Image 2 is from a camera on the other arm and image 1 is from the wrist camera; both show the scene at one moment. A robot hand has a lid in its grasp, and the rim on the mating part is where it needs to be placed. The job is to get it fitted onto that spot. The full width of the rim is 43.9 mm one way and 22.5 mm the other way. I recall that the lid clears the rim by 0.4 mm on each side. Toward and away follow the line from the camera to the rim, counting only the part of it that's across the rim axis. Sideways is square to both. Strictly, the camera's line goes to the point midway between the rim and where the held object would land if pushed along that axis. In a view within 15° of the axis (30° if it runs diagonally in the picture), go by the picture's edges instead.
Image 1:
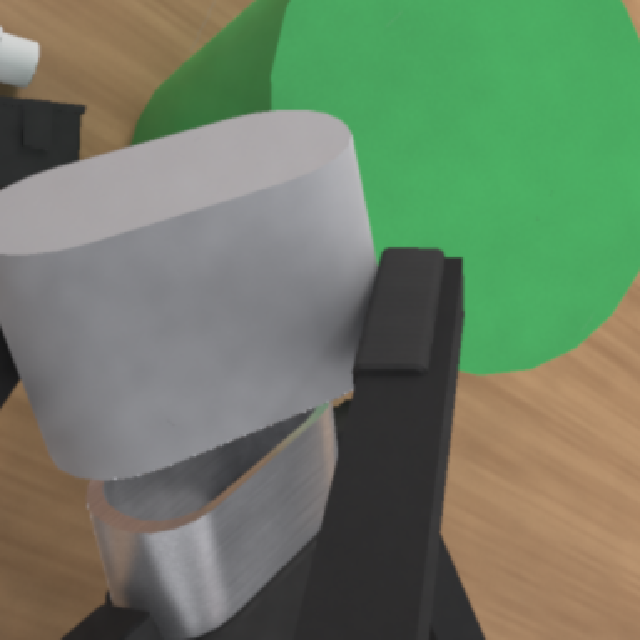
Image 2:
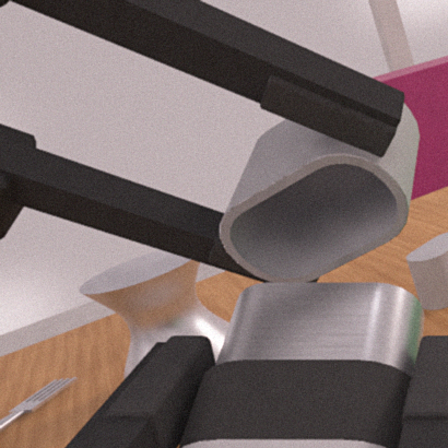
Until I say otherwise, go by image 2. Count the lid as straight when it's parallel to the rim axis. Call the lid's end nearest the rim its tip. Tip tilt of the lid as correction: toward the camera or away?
As correction, the tip should be tilted 5.7° away from the camera.
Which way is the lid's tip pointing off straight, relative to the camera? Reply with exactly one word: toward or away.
toward
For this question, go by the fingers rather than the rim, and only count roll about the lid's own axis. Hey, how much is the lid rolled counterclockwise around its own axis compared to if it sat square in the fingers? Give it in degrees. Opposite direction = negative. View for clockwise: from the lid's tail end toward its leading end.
+30.0
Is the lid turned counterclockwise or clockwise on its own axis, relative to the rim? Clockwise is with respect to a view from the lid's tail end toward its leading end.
clockwise
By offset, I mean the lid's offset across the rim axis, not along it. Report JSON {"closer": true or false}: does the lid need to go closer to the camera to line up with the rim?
{"closer": false}
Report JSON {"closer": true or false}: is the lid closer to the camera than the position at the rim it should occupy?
{"closer": true}
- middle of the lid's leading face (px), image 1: (226, 383)
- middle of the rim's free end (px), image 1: (215, 438)
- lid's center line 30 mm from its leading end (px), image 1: (174, 200)
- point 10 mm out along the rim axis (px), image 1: (206, 388)
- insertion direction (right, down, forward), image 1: [0.02, 0.89, 0.45]
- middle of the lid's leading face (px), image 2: (313, 224)
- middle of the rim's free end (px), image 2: (332, 313)
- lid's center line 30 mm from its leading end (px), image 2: (333, 156)
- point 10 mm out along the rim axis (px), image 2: (339, 282)
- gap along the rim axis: 0.0188 m
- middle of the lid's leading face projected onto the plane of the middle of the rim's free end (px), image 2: (297, 282)
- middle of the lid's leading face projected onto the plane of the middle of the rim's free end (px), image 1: (243, 483)
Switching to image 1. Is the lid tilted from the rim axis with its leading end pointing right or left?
right
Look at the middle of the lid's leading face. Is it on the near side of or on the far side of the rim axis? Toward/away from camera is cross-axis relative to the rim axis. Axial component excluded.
near side
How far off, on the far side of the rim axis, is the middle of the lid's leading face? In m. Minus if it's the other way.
-0.0123
